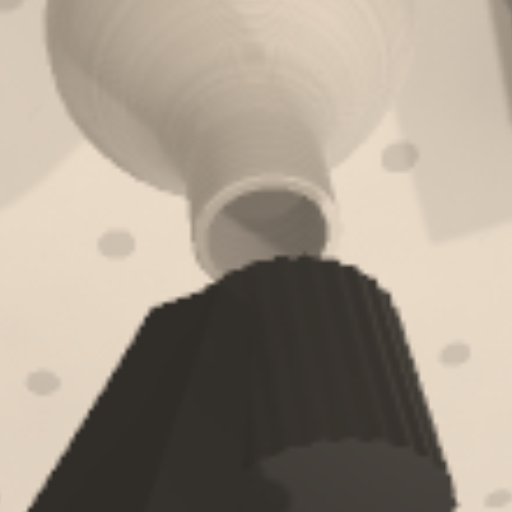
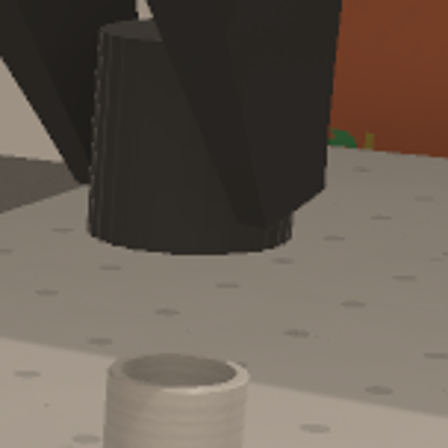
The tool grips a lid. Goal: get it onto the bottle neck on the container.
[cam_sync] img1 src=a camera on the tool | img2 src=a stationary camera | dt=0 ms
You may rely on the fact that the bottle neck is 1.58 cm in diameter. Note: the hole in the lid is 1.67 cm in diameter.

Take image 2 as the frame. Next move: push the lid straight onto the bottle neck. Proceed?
Yes. It's lined up and straight, so guide it straight on.
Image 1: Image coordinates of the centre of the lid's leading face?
(287, 345)
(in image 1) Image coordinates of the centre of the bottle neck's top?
(267, 238)
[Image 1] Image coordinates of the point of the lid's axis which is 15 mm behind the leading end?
(313, 466)
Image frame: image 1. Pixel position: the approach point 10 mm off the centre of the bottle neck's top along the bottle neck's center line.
(280, 303)
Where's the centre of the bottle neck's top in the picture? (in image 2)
(178, 370)
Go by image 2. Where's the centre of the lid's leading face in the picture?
(188, 232)
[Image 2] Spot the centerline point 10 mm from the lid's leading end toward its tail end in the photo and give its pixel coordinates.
(195, 141)
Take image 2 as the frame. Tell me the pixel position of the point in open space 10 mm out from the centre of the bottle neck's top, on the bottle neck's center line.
(184, 283)
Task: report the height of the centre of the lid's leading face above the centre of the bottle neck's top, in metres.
0.0157 m
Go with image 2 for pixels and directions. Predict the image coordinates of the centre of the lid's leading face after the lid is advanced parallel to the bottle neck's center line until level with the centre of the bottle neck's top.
(177, 370)
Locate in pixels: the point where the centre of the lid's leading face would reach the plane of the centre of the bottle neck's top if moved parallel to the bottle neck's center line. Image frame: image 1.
(266, 239)
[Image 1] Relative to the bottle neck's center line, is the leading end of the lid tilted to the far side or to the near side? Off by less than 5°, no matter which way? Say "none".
none
